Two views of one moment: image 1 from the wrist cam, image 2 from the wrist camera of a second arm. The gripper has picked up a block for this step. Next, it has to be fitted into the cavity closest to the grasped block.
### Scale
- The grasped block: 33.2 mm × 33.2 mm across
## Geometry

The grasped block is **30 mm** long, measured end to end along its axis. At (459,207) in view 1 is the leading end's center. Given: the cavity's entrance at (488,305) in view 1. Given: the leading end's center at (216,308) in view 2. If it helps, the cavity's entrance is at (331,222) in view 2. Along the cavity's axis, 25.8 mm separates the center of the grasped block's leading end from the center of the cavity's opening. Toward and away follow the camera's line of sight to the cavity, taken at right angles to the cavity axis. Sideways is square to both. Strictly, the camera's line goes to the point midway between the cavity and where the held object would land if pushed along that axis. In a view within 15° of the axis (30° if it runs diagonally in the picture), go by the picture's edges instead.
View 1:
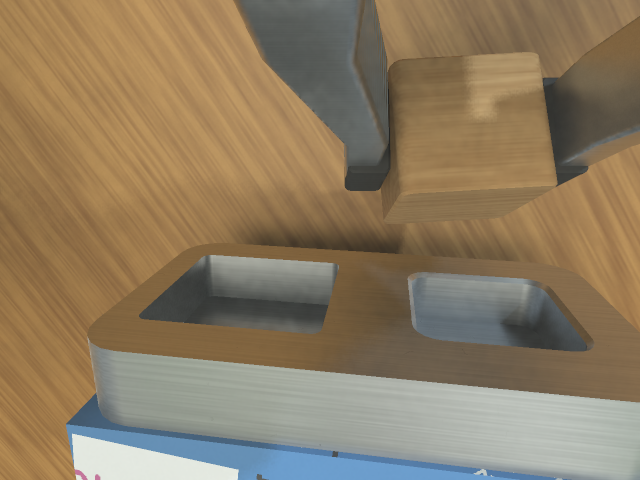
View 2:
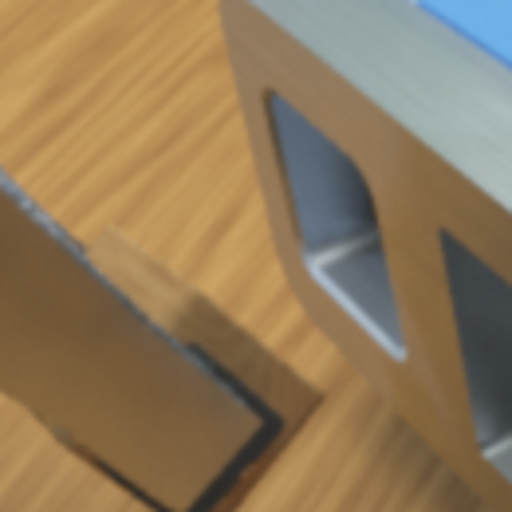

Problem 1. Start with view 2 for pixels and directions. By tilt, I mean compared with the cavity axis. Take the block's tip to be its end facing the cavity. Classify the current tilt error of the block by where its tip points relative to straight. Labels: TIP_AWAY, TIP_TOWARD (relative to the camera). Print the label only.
TIP_TOWARD
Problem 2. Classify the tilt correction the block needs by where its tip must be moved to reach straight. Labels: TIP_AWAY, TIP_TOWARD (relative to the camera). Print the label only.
TIP_AWAY
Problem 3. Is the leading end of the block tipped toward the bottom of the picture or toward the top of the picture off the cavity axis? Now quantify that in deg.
up, 26.5°
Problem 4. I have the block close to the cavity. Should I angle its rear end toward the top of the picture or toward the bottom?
Top
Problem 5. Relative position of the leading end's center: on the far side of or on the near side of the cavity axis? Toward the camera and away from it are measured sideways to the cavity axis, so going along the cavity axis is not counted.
near side
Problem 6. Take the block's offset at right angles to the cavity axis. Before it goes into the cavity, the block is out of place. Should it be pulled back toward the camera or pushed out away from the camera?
Pushed out
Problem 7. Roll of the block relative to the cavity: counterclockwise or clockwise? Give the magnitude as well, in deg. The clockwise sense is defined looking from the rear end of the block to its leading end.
counterclockwise, 8.2°
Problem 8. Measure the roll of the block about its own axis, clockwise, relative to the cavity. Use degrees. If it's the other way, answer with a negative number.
-8.2
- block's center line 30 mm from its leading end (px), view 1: (446,91)
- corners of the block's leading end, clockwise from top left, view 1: (405,194), (559,185), (500,218), (384,224)
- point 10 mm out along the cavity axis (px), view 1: (493,269)
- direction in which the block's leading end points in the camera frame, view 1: [0.06, 0.98, -0.17]
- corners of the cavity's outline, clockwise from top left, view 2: (260,83), (366,176), (405,365), (302,261)
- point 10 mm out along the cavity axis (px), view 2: (278,246)
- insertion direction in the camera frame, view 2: [0.82, -0.38, 0.42]
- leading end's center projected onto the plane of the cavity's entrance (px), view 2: (359,242)
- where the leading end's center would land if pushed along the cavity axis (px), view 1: (448,304)
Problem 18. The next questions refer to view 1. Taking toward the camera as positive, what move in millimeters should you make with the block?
-3.7 mm
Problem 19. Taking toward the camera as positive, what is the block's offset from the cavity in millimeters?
3.7 mm
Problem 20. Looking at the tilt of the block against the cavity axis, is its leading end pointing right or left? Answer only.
right
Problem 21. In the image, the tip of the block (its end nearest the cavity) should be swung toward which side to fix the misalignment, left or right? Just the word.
left
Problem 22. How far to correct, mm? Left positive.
-9.7 mm
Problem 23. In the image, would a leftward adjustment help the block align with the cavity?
No
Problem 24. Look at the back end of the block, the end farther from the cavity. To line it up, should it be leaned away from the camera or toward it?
Toward it
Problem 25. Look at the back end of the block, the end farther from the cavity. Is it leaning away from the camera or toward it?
Away
